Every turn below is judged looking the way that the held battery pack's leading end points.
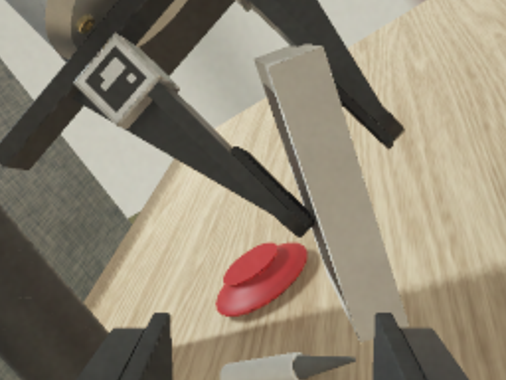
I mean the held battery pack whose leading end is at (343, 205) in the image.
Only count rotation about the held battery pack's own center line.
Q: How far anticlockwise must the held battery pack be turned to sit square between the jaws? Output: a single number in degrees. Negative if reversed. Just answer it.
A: -28
